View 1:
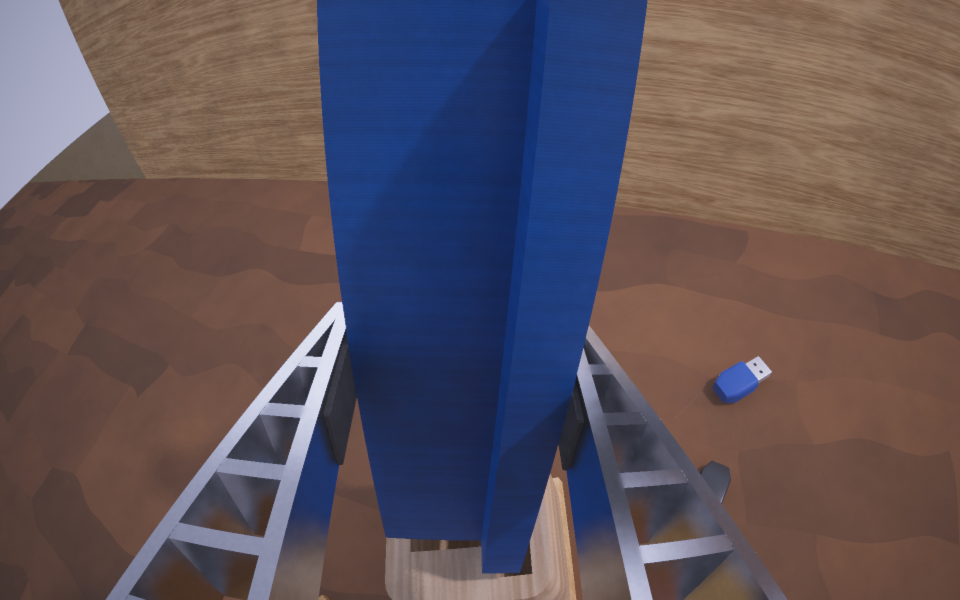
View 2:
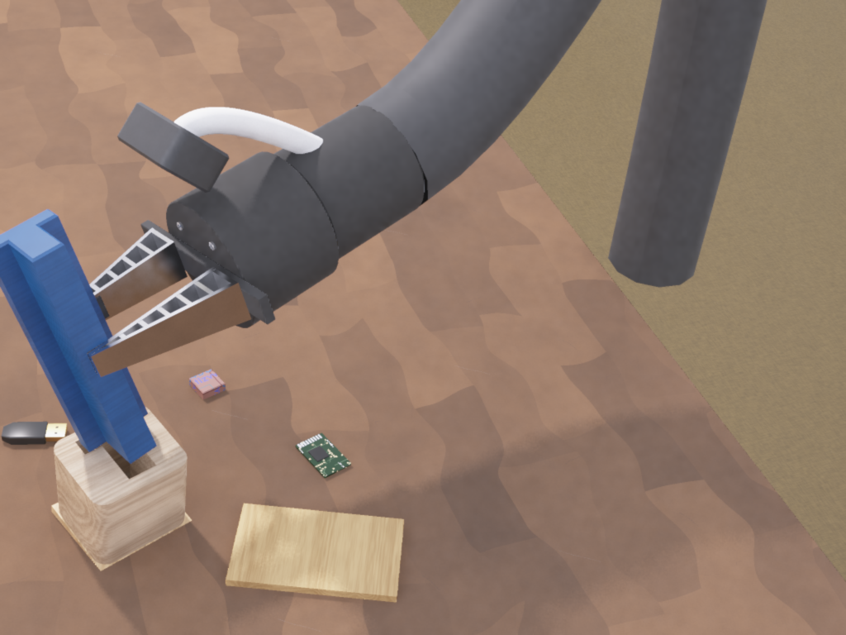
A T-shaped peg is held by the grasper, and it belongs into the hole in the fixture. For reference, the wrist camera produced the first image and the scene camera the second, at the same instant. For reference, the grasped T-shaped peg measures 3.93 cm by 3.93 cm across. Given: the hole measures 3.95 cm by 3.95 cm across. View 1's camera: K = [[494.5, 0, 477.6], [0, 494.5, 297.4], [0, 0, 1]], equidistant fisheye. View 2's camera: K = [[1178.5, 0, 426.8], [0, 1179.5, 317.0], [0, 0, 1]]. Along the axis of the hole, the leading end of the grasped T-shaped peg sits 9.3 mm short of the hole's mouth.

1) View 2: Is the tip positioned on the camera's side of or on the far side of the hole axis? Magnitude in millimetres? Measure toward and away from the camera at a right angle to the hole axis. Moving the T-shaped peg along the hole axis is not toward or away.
1 mm to the camera's side
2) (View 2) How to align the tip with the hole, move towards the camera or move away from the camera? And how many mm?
1 mm away
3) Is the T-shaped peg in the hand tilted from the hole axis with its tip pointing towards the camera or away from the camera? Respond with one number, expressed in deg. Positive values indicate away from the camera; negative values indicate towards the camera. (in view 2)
-10.5
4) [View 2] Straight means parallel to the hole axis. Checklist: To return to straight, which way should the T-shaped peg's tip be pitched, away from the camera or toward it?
The tip should be pitched 10.5° away from the camera.
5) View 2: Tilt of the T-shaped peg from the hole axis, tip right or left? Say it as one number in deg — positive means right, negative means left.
18.6
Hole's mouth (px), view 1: (467, 522)
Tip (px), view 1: (451, 517)
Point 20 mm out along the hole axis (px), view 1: (448, 503)
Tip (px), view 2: (127, 440)
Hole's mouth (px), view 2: (124, 449)
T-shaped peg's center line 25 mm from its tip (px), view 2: (112, 408)
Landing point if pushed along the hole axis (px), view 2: (127, 451)
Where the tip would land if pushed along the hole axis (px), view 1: (460, 525)
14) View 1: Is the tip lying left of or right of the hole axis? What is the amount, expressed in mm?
2 mm left
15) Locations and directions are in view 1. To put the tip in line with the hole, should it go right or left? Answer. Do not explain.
Right
